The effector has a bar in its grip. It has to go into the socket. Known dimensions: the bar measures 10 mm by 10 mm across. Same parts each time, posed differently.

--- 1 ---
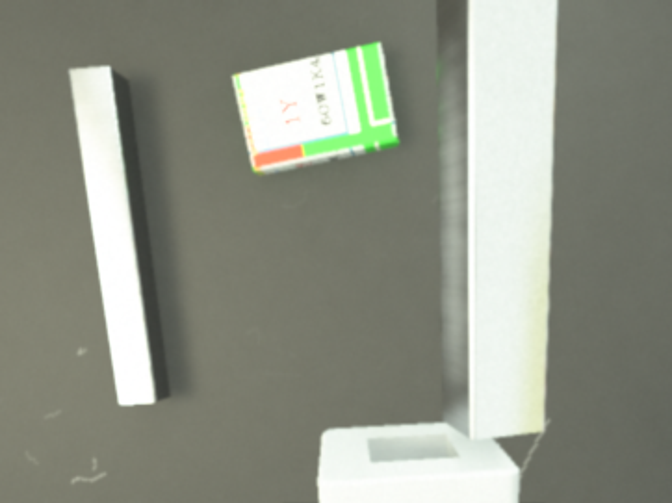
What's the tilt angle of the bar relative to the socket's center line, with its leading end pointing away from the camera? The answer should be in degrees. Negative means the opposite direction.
0
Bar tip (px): (492, 425)

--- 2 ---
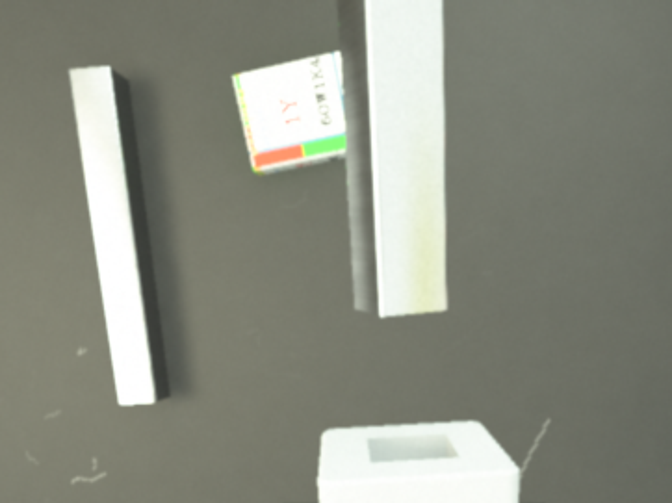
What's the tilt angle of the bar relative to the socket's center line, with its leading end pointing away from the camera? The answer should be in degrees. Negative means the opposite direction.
3
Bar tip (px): (399, 308)
